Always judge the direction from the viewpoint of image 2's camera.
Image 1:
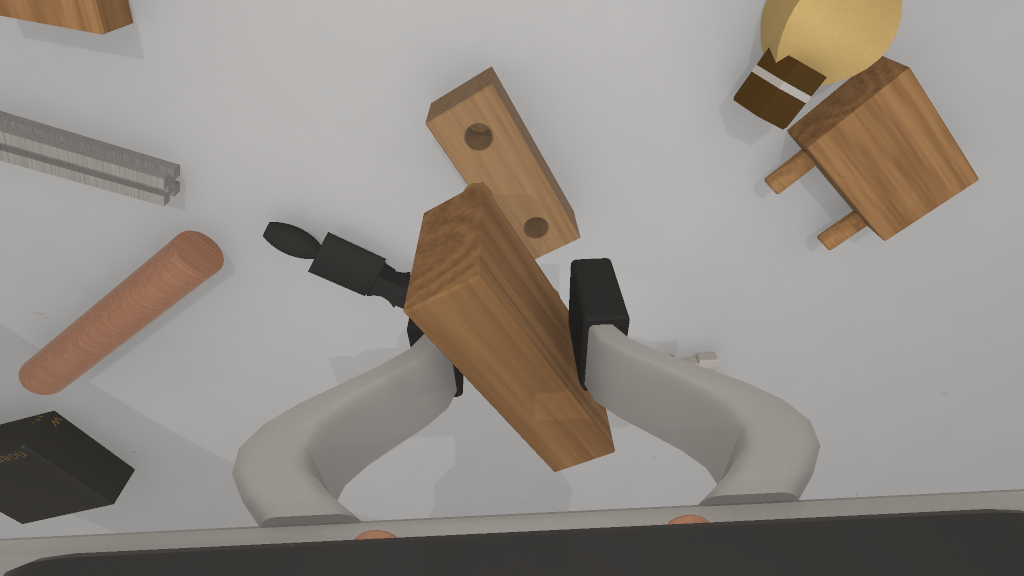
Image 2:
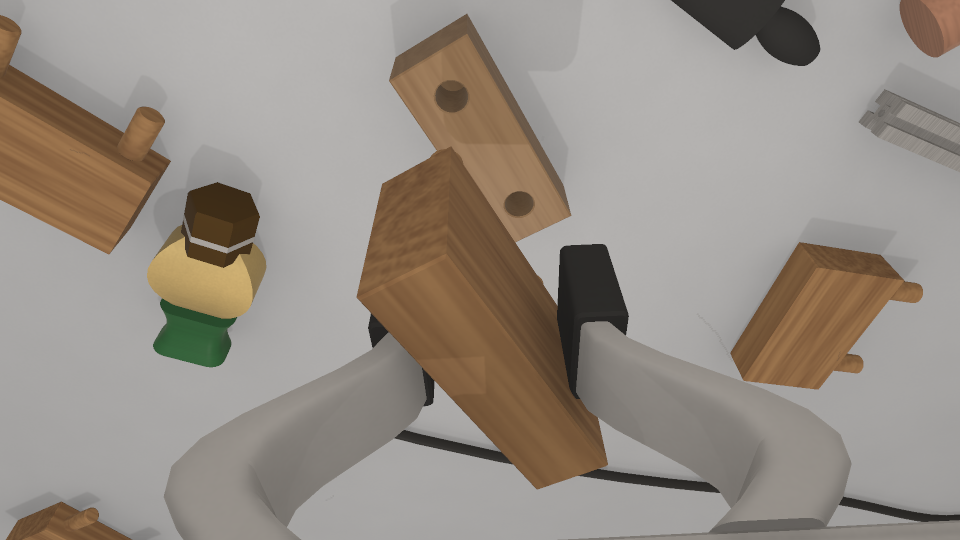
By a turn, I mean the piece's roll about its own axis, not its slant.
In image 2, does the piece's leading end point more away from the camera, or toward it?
away
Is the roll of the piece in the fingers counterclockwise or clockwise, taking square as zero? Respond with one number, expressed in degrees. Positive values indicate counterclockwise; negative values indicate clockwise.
+27
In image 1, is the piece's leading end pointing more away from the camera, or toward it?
away
